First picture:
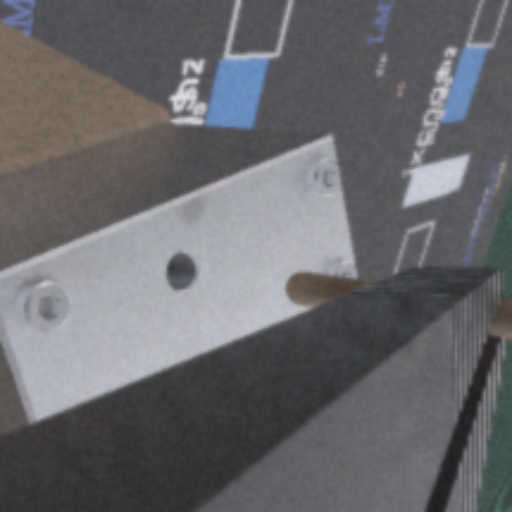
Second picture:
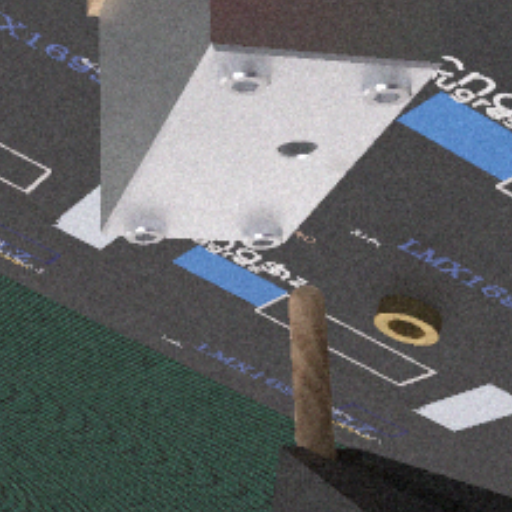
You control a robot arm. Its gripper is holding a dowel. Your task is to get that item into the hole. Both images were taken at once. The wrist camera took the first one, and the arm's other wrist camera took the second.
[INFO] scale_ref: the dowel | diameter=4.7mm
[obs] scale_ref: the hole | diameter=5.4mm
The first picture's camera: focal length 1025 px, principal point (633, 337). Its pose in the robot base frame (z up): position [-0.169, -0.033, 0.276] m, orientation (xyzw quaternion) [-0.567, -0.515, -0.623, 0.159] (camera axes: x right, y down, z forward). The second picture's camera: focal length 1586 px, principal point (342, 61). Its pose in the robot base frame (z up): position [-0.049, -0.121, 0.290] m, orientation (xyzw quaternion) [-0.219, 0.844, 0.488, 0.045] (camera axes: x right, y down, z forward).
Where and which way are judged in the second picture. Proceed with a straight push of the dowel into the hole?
Yes. It's lined up and straight, so slide it straight in.
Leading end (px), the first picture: (289, 286)
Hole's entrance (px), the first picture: (182, 271)
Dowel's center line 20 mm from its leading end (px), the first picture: (414, 304)
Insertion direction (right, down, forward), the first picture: [-0.92, -0.13, 0.36]
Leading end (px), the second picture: (305, 285)
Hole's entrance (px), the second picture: (297, 149)
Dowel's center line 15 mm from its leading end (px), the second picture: (312, 401)
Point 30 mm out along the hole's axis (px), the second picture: (311, 370)
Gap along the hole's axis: 18.9 mm
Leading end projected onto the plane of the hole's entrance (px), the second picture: (297, 150)
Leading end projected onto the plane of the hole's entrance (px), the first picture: (183, 271)
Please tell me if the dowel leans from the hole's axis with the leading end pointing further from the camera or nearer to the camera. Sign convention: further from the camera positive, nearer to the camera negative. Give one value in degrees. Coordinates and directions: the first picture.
0
